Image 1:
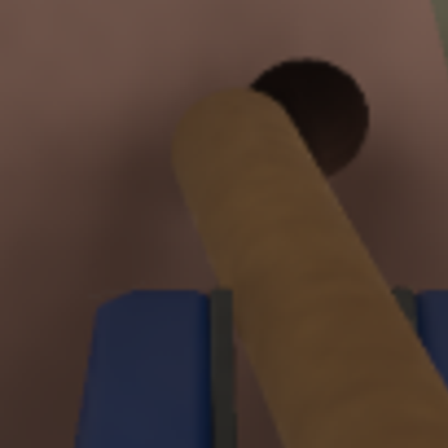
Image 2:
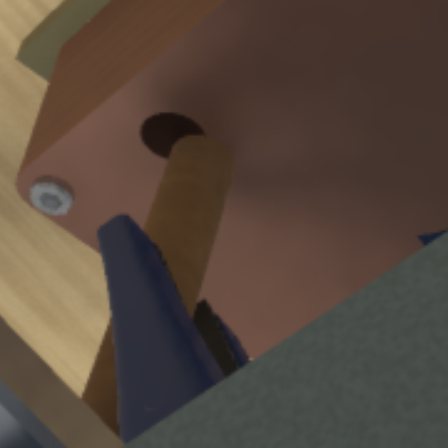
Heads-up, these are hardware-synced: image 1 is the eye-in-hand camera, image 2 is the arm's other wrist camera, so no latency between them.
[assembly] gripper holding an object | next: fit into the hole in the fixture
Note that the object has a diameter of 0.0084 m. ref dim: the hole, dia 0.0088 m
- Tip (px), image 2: [202, 160]
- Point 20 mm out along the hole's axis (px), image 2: [149, 255]
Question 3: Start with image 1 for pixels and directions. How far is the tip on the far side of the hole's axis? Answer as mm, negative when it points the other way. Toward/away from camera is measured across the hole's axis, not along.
1
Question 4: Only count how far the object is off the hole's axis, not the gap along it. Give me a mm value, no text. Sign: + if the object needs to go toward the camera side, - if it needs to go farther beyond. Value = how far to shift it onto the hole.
1
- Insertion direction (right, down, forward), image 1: [-0.02, -0.44, 0.90]
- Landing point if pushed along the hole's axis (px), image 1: [233, 145]
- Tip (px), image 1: [233, 148]
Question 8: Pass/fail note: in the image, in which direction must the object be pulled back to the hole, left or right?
Right
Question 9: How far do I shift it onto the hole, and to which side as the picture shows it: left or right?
5 mm to the right
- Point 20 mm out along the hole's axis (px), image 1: [328, 245]
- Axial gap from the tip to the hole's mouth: 1 mm
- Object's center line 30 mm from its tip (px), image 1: [331, 349]
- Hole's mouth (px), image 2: [173, 137]
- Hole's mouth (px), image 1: [303, 121]
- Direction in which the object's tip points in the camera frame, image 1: [-0.15, -0.43, 0.89]
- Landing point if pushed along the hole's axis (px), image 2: [203, 156]
